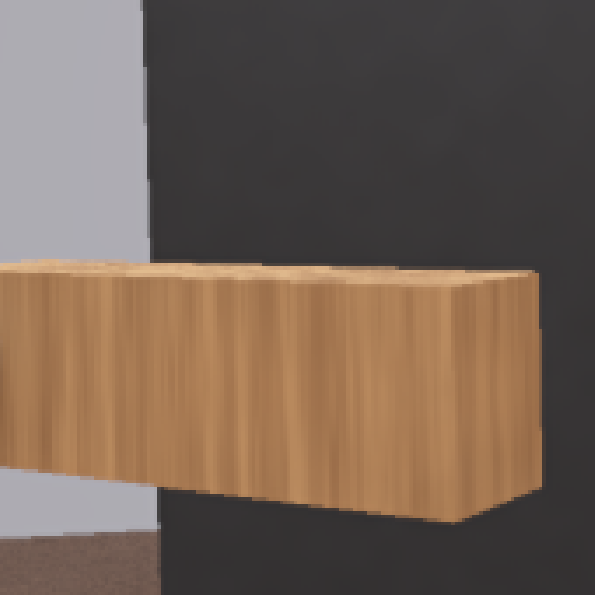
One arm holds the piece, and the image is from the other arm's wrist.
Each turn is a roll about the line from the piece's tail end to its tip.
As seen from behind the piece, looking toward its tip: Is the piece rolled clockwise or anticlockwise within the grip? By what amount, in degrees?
4.2° clockwise
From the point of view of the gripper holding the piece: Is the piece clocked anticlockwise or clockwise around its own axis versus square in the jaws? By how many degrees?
4.2° clockwise
